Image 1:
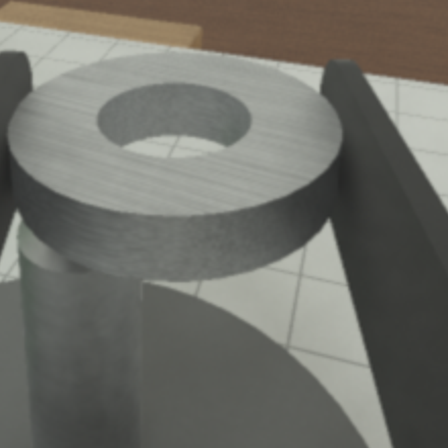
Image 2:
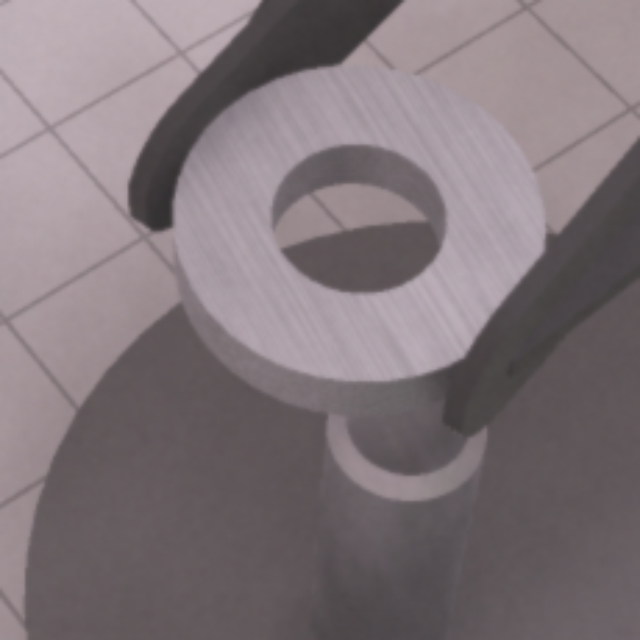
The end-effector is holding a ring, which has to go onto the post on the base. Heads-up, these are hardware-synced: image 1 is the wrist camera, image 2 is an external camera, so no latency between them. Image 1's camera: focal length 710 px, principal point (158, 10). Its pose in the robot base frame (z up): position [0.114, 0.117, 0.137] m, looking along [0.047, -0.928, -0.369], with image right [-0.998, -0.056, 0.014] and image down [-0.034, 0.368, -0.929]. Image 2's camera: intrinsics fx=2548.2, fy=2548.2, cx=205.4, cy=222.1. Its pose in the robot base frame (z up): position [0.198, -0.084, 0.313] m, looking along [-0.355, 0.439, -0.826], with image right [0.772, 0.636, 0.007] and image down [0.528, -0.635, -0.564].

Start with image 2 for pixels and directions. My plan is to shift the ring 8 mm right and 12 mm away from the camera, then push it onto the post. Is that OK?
No. That move goes the wrong way. Swing the ring's upper end 2.5 deg away from the camera, pivoting on its lower end. Shift the ring 8 mm right and 12 mm toward the camera. Then push it straight on.
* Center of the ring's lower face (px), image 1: (174, 173)
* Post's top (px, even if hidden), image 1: (79, 217)
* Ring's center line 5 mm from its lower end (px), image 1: (174, 137)
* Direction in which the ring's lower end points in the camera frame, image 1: [0.01, 0.94, 0.33]
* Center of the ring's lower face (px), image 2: (354, 256)
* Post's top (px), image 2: (408, 421)
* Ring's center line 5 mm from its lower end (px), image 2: (357, 231)
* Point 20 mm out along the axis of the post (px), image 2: (422, 322)
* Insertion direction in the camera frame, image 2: [-0.01, 0.56, 0.83]
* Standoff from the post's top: 12 mm
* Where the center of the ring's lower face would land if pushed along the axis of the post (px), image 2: (348, 317)
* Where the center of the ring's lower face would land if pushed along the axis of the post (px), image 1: (172, 253)
